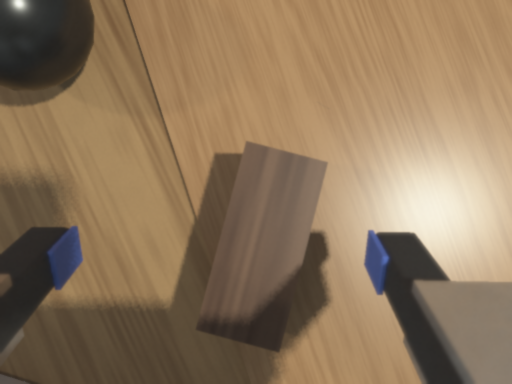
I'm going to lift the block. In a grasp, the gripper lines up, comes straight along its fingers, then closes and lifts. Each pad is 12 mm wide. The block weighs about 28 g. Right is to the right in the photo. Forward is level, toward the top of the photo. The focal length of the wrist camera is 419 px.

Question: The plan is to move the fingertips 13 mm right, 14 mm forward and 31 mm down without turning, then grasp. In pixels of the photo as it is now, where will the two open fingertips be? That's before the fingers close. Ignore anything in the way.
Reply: [151, 198] and [378, 202]

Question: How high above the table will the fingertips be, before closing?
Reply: 9 mm

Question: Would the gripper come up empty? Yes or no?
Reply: No

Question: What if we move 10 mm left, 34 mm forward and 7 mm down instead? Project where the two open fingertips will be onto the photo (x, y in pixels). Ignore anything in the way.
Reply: [60, 132] and [324, 135]

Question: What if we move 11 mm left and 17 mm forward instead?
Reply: [45, 184] and [328, 188]
